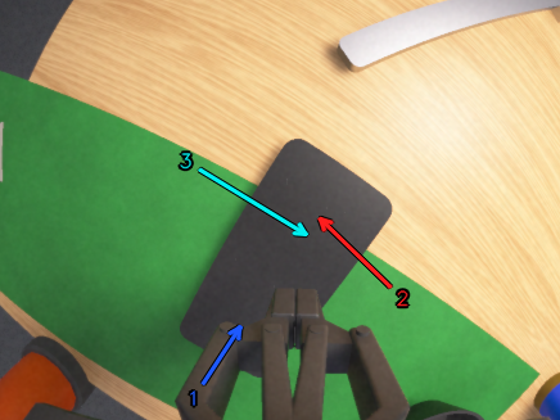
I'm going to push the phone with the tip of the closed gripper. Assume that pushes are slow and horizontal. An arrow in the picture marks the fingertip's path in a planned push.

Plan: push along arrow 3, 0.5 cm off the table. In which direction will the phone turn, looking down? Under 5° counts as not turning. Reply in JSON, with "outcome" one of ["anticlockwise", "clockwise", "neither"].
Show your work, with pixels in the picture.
The push goes from (200, 170) to (305, 234).
In the picture, it goes mostly right.
The center of mass is at (275, 272).
The push's line passes above the center of mass.
Pushing right, above the center of mass, turns it clockwise.
Answer: {"outcome": "clockwise"}
